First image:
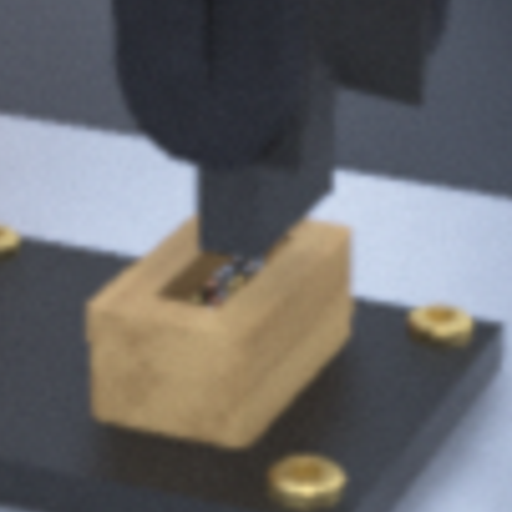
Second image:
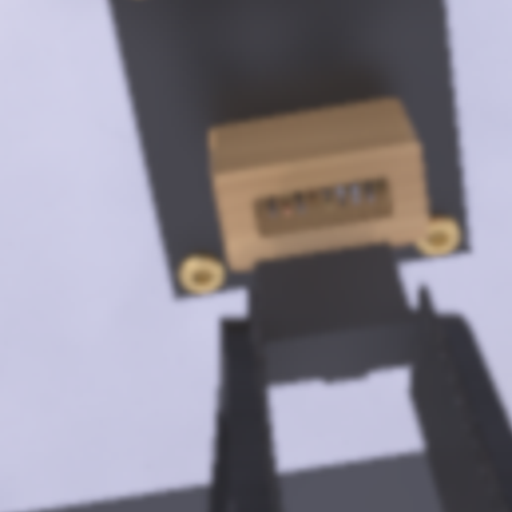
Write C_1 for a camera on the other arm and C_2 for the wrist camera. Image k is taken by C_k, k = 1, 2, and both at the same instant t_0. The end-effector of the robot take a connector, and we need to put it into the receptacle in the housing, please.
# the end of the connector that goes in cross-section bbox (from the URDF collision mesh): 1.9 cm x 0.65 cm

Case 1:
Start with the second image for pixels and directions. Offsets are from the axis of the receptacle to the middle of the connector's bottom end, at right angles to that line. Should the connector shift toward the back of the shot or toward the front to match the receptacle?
Toward the front

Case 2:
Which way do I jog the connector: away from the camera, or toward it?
toward

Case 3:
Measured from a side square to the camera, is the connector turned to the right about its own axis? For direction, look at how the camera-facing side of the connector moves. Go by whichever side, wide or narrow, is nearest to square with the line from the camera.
yes

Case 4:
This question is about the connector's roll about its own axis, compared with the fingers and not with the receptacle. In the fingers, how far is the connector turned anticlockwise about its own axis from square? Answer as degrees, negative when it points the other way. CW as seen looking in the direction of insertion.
+9.3

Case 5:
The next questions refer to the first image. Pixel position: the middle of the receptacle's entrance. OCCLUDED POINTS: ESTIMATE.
[225, 265]

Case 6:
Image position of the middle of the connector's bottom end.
[267, 221]

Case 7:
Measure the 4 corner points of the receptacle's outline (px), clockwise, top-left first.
[151, 296], [231, 224], [296, 235], [218, 309]

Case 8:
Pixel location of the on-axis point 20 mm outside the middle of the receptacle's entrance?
[225, 65]

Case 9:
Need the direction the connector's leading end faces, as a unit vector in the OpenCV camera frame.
[-0.02, 0.81, 0.58]

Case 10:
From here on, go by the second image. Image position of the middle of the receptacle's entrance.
[323, 207]

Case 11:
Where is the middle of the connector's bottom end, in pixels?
[323, 267]

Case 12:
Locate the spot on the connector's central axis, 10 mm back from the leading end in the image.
[336, 323]

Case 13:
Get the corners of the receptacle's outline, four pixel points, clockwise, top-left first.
[251, 198], [388, 175], [394, 217], [258, 239]

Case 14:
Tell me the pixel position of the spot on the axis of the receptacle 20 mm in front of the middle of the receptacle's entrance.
[348, 313]

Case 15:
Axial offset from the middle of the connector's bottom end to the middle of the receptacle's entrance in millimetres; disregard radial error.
6.0 mm

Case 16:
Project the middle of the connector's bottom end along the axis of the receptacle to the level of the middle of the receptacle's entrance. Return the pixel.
[317, 238]

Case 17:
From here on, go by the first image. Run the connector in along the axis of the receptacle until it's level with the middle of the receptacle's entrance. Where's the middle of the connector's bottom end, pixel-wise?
[266, 279]
